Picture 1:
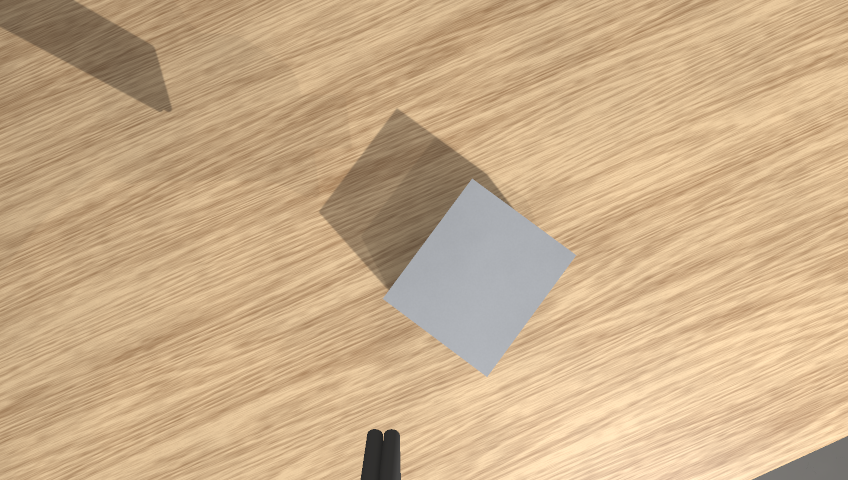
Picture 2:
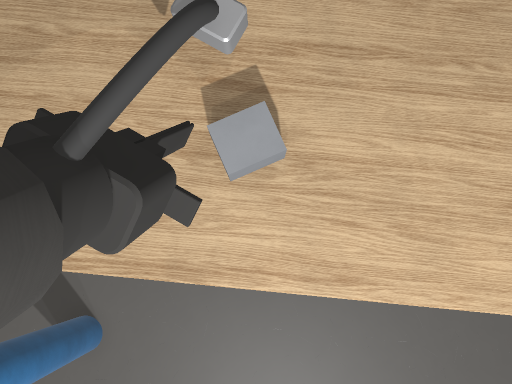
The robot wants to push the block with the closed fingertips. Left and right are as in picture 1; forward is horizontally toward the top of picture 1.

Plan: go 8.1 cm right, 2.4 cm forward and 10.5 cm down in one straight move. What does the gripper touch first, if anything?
Nothing
